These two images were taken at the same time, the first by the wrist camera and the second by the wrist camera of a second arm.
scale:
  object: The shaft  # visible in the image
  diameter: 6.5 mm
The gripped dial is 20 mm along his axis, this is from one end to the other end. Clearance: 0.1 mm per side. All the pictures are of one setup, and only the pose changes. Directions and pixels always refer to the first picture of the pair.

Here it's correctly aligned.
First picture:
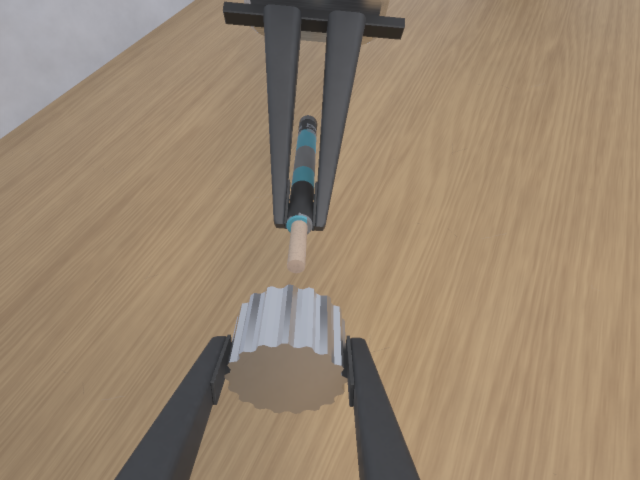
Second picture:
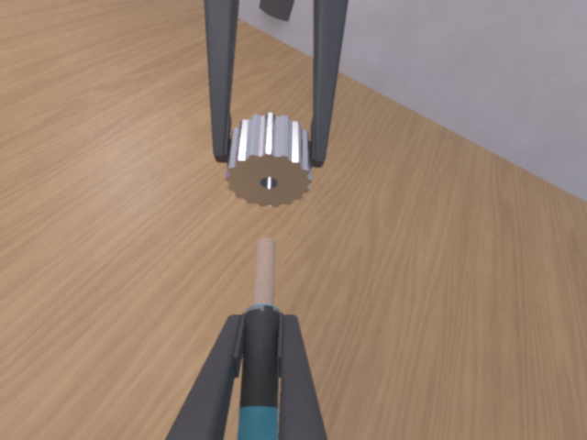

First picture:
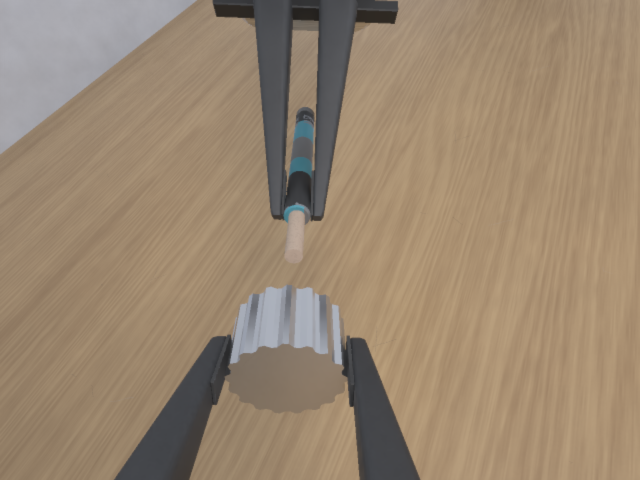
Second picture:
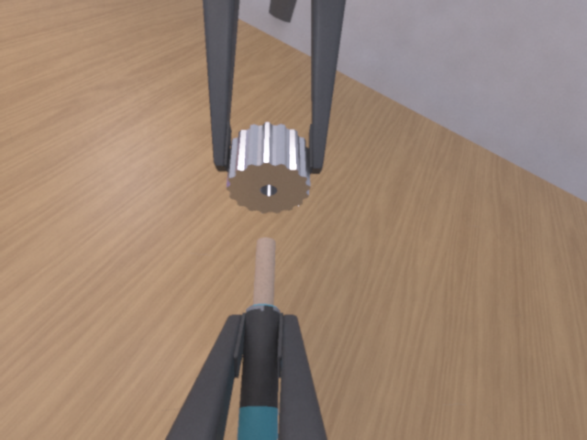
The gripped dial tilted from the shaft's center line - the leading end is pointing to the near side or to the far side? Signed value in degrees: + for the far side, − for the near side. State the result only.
-0.1
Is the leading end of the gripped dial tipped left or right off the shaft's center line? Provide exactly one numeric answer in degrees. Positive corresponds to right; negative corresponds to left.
-1.0
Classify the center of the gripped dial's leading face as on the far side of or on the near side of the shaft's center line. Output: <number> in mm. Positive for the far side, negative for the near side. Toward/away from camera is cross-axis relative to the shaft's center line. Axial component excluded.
4.7
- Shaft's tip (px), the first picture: (293, 256)

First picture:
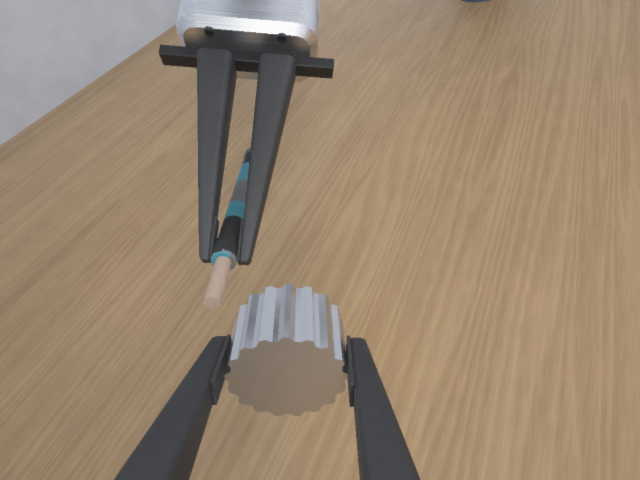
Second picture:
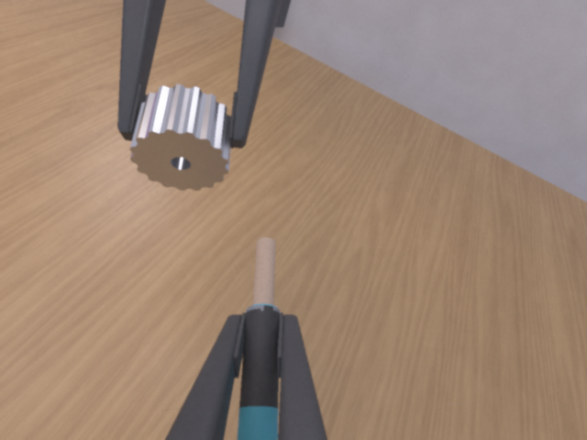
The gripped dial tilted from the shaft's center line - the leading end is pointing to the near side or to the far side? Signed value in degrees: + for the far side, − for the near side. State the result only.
2.4
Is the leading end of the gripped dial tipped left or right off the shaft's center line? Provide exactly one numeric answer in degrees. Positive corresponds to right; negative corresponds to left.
-0.7
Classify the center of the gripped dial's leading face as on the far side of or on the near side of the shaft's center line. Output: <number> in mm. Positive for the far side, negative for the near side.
-19.2
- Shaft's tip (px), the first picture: (211, 303)

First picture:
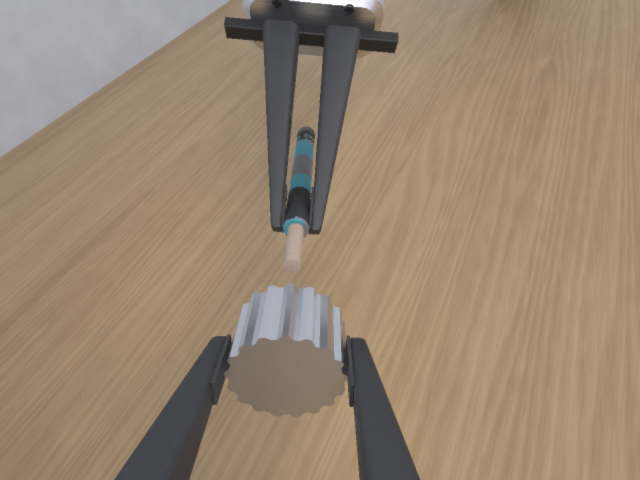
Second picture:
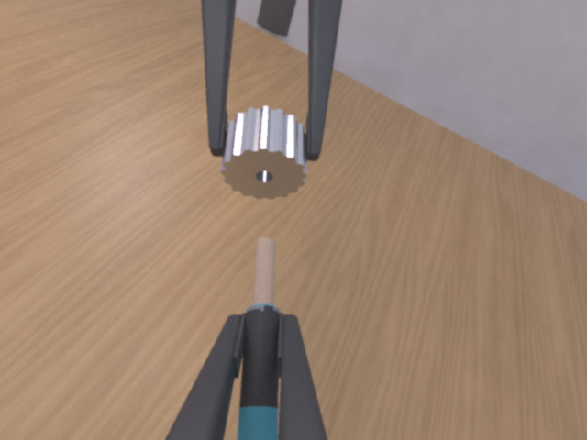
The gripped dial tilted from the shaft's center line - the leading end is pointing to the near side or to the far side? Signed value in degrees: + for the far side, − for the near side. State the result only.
3.0
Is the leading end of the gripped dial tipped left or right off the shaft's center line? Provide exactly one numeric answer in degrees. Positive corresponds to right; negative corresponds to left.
0.5
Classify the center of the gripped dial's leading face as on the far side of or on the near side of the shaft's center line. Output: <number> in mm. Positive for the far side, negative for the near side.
-0.4
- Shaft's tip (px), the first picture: (291, 266)

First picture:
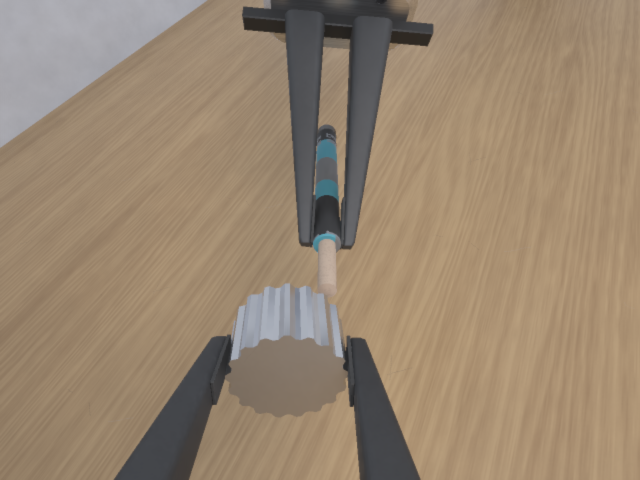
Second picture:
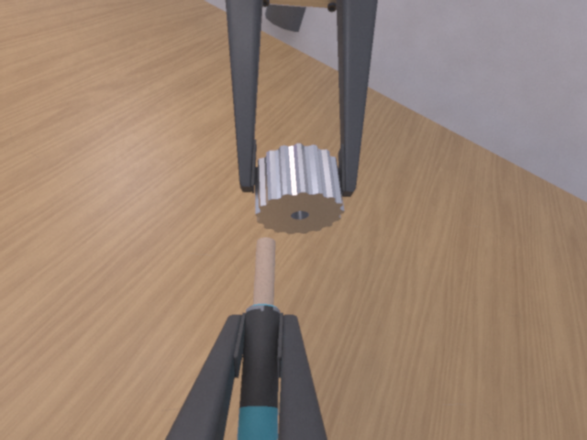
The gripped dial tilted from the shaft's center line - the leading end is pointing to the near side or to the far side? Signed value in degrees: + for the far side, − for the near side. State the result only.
5.3
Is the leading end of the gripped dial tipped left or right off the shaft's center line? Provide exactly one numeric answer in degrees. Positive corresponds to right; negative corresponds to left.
-3.8
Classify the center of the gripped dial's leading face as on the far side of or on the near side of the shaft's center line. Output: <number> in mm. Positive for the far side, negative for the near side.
2.7
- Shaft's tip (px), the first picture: (327, 290)
